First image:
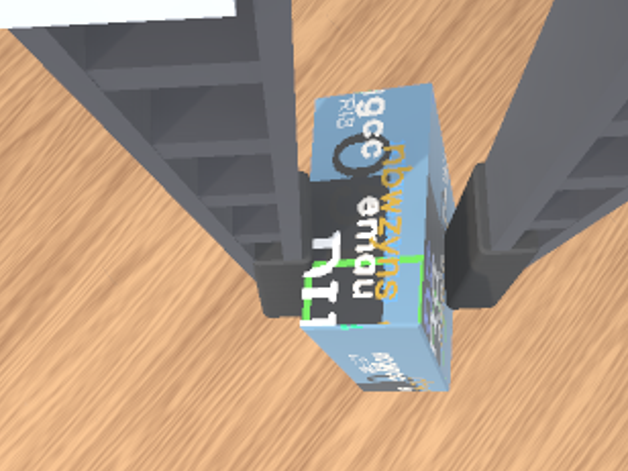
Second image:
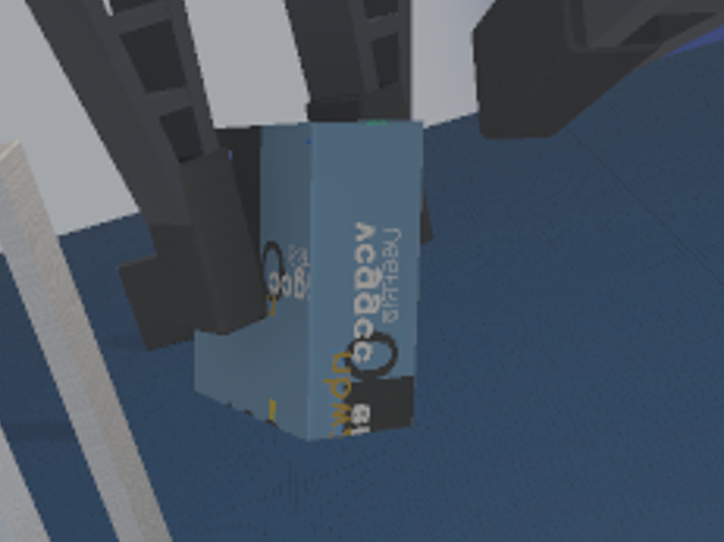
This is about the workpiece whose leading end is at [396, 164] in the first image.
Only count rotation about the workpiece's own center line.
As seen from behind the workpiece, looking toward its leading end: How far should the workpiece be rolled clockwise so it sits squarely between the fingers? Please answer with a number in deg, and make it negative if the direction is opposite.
16
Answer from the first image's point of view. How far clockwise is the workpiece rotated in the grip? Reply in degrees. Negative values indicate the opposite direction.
-16
